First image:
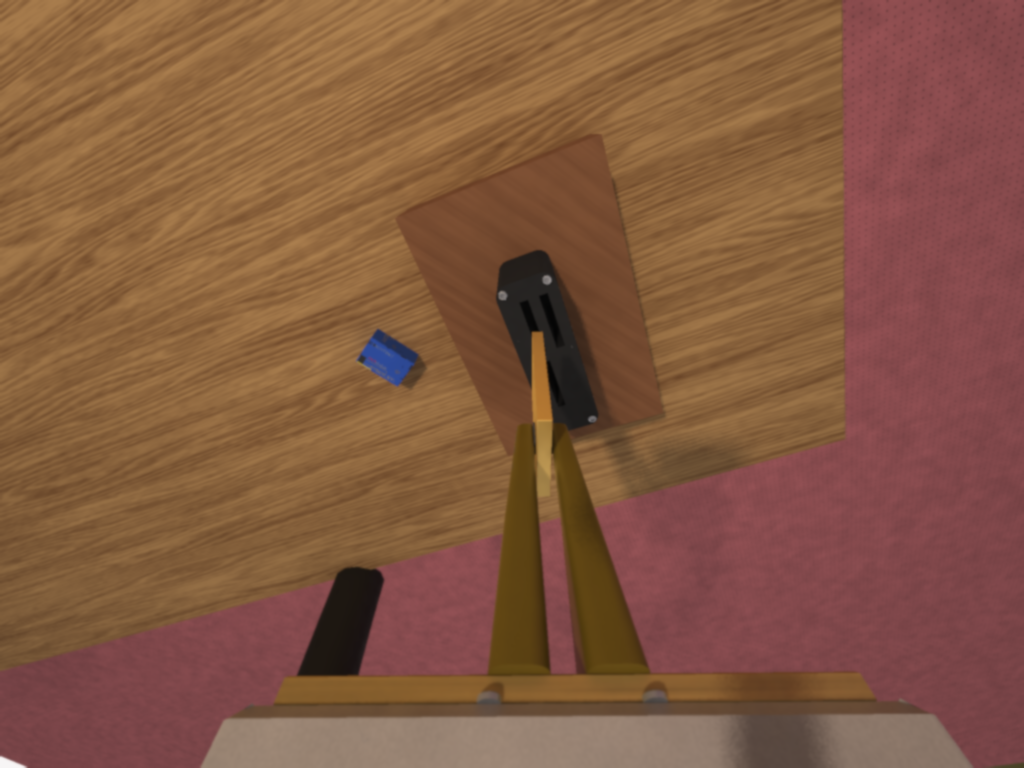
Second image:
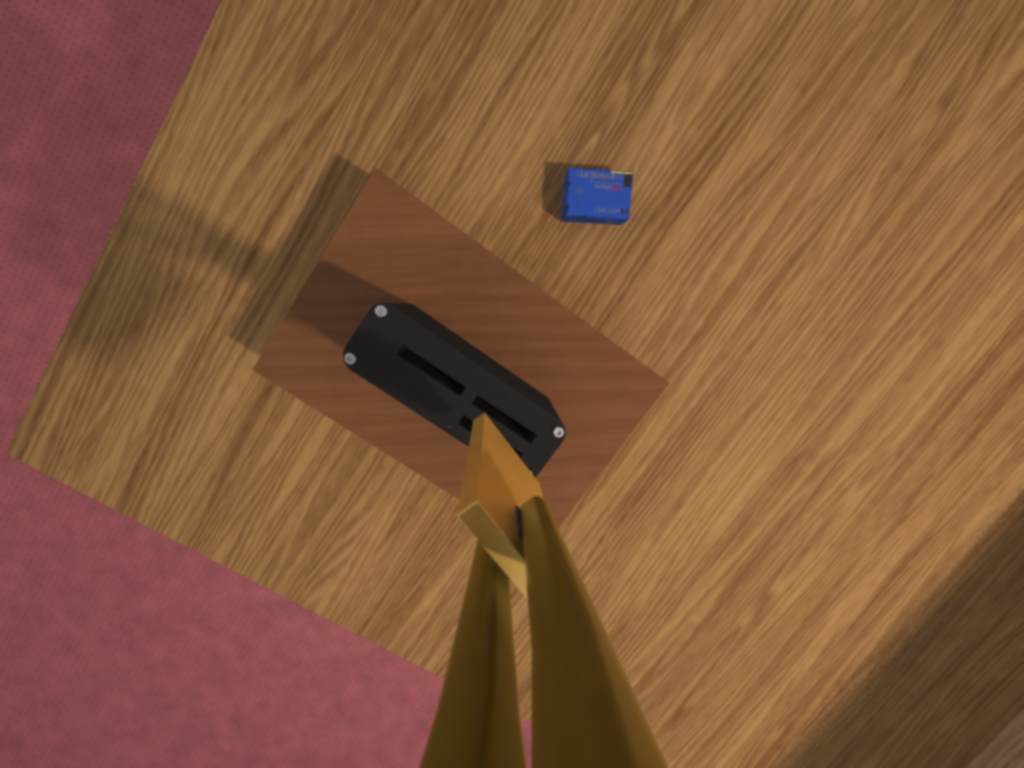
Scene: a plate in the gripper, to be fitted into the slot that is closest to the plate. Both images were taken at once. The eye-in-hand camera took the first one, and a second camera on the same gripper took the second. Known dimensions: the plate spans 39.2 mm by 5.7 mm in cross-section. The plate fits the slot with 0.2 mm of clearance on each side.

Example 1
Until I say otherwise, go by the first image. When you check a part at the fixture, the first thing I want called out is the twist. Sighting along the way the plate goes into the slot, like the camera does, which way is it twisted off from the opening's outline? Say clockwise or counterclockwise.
clockwise
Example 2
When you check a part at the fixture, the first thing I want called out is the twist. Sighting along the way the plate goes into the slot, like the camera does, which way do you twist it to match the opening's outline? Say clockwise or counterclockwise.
counterclockwise
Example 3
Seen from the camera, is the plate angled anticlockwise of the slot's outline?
No
